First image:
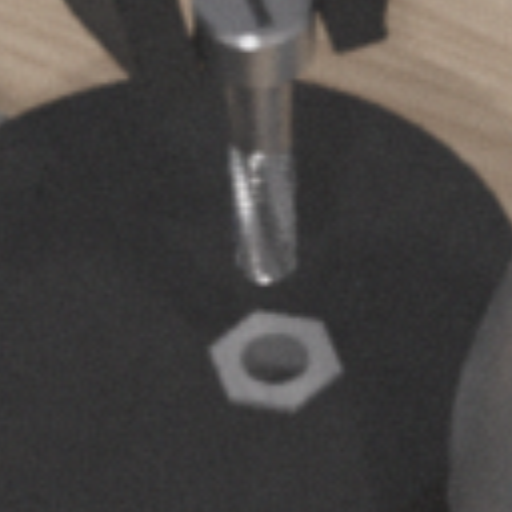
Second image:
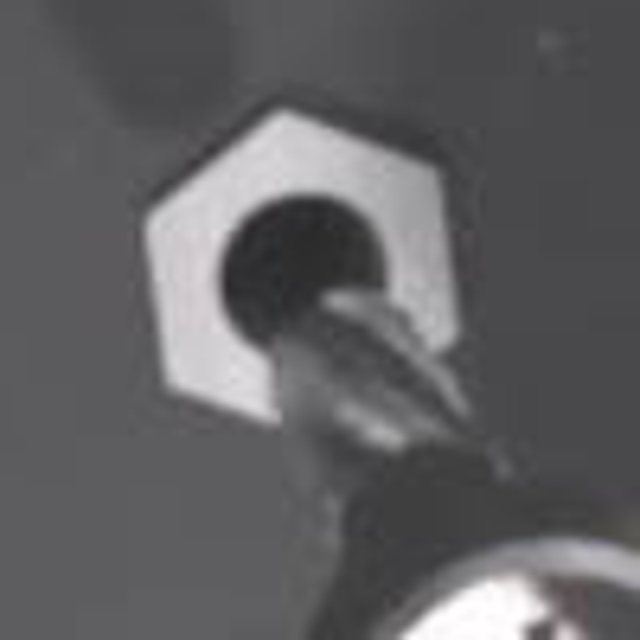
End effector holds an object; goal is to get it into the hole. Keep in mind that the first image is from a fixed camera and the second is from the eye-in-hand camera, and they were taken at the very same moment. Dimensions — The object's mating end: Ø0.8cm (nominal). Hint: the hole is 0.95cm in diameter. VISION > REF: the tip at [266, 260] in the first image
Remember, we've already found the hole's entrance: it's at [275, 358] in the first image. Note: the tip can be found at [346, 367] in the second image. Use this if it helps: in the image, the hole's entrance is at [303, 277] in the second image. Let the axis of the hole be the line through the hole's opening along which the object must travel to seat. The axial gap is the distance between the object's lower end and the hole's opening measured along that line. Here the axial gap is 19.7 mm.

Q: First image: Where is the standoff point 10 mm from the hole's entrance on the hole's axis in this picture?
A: [273, 309]
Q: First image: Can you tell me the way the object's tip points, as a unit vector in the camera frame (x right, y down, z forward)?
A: [-0.02, 0.62, 0.78]
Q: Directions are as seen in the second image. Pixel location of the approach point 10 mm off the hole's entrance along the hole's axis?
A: [330, 319]
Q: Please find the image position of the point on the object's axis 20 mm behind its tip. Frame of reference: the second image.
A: [413, 500]
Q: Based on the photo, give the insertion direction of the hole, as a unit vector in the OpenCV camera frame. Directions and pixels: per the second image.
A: [-0.20, -0.10, 0.97]
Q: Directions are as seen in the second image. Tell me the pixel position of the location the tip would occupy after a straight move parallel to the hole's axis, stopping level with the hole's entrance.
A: [292, 279]
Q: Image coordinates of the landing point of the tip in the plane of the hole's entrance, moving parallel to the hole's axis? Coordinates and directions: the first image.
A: [271, 359]
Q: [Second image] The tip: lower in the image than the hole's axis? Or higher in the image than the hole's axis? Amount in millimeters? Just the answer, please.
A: 0 mm
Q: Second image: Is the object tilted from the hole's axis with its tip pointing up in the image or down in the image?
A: up
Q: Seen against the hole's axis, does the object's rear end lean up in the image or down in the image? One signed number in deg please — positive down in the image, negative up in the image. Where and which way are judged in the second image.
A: 2.3
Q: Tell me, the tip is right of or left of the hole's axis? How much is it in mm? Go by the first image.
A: 1 mm left
